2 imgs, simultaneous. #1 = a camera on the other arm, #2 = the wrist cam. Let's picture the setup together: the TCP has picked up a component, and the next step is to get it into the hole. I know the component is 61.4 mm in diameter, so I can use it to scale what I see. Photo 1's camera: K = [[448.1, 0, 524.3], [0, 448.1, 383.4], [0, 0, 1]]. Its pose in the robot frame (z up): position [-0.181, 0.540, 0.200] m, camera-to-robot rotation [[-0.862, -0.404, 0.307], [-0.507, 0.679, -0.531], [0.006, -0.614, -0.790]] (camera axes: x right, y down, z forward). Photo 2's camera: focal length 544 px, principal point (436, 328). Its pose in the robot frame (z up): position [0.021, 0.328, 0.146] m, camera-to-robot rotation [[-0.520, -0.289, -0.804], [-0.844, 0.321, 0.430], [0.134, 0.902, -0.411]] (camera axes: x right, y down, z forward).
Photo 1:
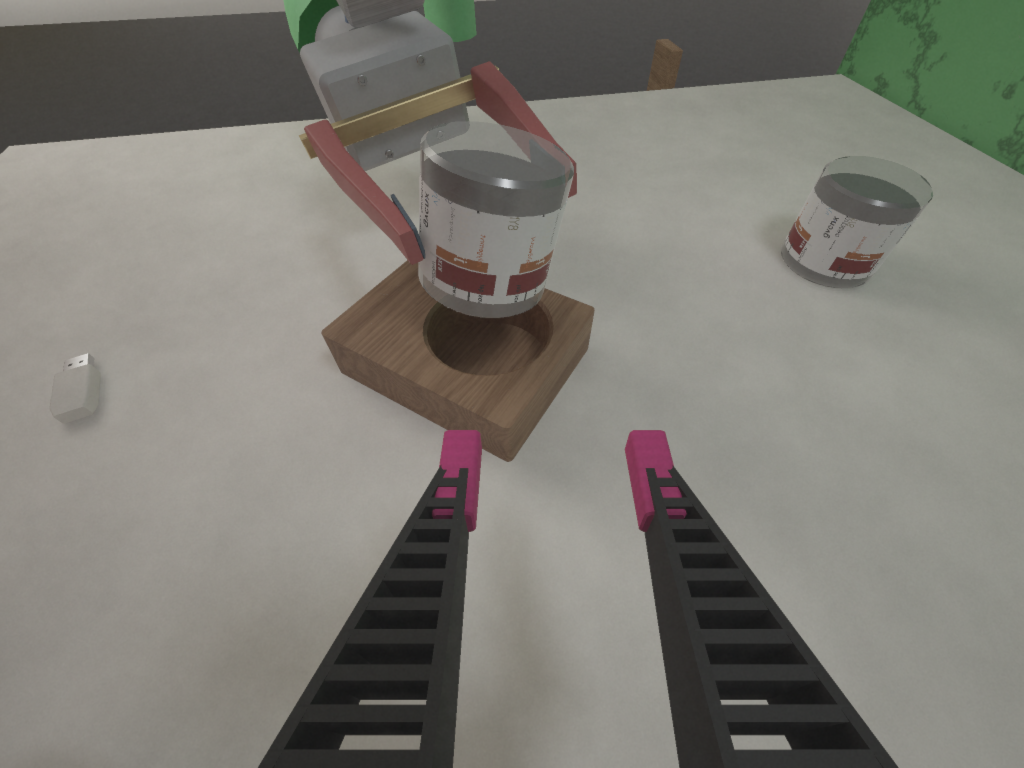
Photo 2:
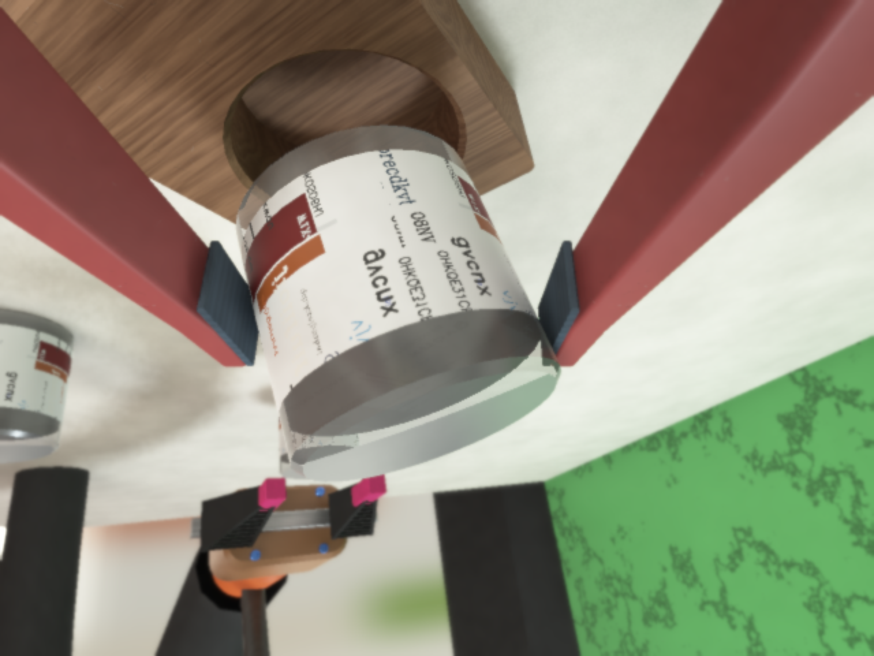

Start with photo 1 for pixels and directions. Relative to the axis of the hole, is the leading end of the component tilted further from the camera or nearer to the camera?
nearer

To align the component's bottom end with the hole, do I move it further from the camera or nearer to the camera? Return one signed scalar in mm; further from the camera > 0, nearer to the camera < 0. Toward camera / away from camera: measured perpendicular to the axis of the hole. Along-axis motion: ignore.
-5.4

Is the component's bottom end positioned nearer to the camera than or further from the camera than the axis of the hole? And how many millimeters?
5.4 mm further

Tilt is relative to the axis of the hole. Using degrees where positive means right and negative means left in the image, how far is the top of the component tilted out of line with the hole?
11°

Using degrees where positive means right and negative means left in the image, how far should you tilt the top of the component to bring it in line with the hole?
-11°

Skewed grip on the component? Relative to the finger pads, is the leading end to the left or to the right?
left
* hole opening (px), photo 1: (488, 325)
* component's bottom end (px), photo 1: (482, 281)
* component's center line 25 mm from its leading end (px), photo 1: (488, 234)
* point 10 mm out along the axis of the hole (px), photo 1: (487, 311)
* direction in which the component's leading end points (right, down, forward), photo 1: [-0.18, 0.68, 0.71]
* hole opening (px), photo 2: (349, 153)
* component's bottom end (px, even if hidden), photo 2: (356, 212)
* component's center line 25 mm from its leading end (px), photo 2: (384, 291)
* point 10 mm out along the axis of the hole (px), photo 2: (352, 180)
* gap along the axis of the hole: 25.4 mm
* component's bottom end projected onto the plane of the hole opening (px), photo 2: (349, 139)
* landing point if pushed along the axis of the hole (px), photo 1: (485, 318)

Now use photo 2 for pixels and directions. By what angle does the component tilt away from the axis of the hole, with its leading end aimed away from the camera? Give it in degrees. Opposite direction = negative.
1

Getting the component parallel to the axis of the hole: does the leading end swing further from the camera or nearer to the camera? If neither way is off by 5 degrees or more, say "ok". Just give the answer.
ok
